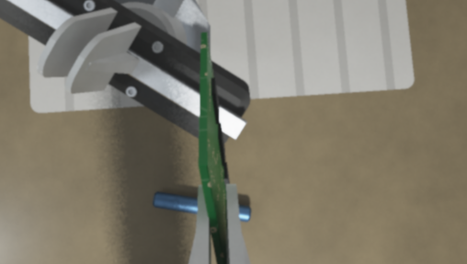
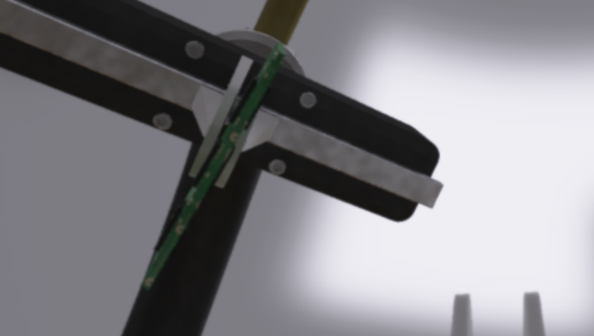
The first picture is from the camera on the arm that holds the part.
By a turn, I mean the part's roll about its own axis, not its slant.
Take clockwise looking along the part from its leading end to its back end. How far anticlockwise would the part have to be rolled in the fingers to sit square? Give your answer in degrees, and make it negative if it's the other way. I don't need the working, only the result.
5
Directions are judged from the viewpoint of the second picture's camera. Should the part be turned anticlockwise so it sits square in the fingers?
yes
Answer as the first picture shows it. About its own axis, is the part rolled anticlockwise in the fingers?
yes
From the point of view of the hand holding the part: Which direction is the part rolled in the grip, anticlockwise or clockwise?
anticlockwise
